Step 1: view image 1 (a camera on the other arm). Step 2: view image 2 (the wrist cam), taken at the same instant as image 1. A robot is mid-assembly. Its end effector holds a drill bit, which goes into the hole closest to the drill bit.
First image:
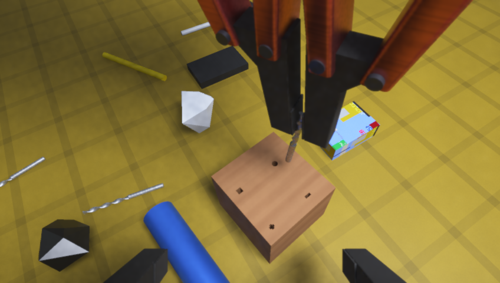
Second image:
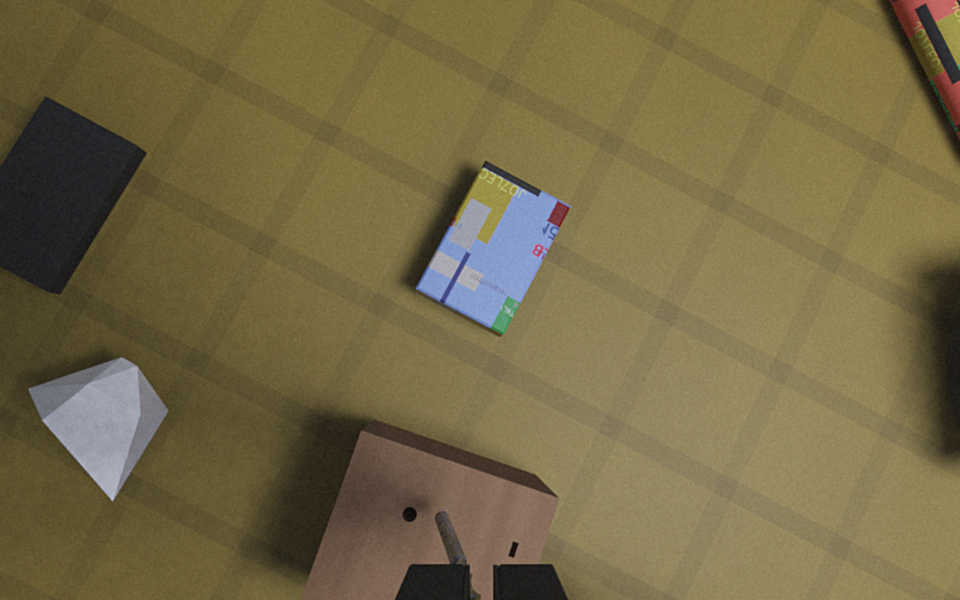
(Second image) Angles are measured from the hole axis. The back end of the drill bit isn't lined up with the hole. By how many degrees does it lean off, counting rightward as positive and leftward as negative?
+7.3°

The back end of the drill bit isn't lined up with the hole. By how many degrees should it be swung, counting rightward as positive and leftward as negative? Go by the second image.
-7.3°

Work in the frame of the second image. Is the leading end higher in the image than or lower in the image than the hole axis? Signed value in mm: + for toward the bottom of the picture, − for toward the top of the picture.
-1.0

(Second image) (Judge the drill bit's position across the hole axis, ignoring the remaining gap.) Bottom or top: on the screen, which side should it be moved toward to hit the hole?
bottom

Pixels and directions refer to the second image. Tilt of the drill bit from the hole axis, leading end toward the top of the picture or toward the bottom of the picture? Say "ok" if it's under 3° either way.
Up

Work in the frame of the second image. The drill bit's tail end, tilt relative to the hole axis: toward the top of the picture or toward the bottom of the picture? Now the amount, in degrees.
Down, 9.9°
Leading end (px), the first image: [288, 159]
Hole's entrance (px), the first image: [274, 163]
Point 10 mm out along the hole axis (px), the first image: [275, 154]
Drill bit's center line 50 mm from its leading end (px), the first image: [301, 117]
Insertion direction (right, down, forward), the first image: [0.02, 0.56, 0.83]
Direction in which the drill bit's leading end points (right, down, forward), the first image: [0.00, 0.37, 0.93]
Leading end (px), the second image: [441, 517]
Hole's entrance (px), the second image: [409, 514]
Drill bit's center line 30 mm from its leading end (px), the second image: [464, 578]
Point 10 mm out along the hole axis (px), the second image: [408, 523]
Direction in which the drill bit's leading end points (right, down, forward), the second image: [-0.19, -0.08, 0.98]
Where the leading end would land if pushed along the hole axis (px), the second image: [440, 509]
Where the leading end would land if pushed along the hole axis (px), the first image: [287, 167]

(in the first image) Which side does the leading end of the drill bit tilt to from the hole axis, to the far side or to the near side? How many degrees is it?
Far side, 12.0°

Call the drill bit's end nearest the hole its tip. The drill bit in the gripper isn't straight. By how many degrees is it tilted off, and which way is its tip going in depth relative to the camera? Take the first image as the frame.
12.0°, tip away from the camera
